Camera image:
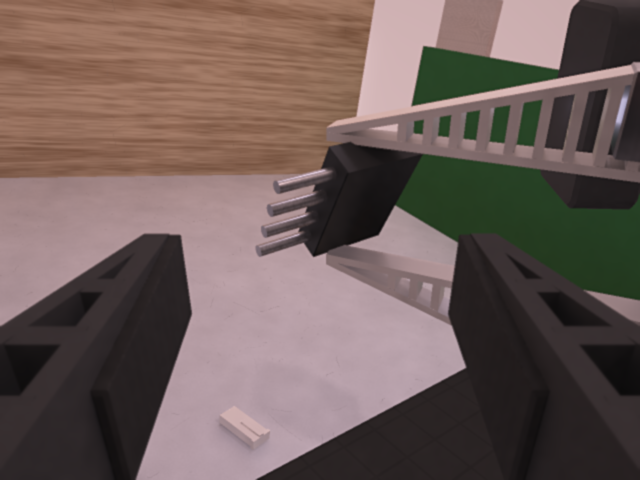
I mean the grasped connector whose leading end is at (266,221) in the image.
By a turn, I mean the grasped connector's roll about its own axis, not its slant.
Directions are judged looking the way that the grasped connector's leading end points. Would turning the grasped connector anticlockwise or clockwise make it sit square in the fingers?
Clockwise
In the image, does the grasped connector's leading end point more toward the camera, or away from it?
Toward
